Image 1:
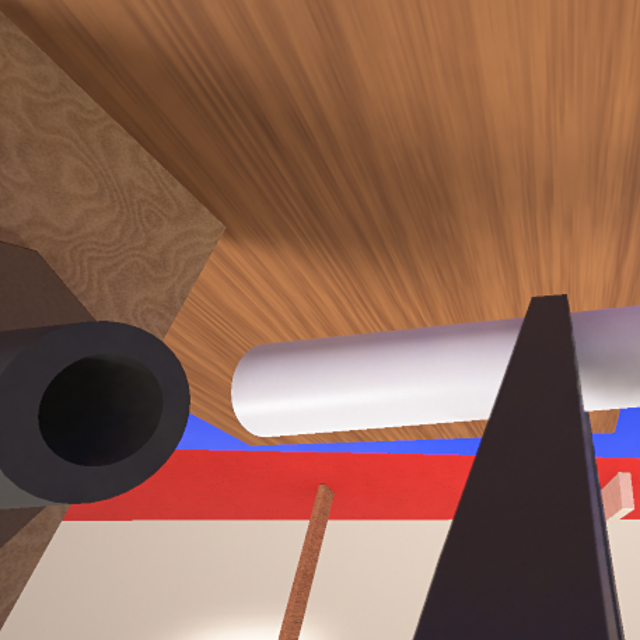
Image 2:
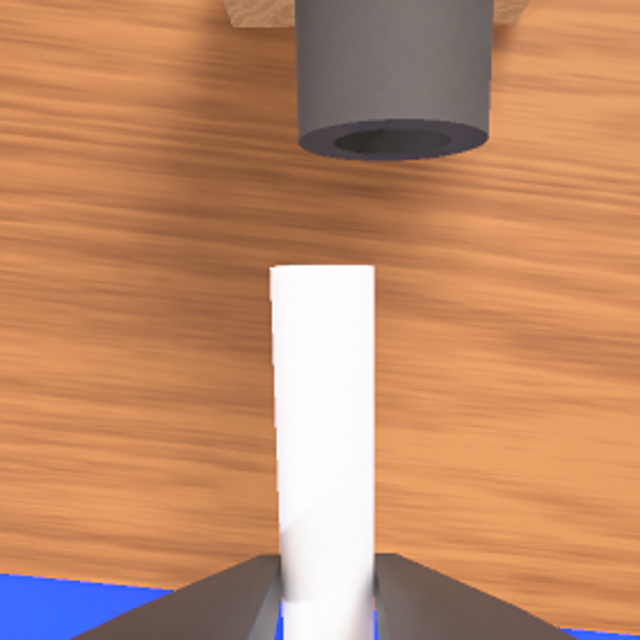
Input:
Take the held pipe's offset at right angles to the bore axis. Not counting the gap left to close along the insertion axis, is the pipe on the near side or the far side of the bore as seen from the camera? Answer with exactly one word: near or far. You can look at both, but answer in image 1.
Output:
far
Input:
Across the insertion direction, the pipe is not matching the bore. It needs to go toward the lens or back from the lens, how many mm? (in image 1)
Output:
Toward the lens, 12.2 mm.
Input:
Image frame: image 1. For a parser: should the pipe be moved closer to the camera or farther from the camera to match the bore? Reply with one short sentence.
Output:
It should be moved closer to the camera.
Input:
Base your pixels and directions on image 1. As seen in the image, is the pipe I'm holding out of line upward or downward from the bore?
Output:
upward
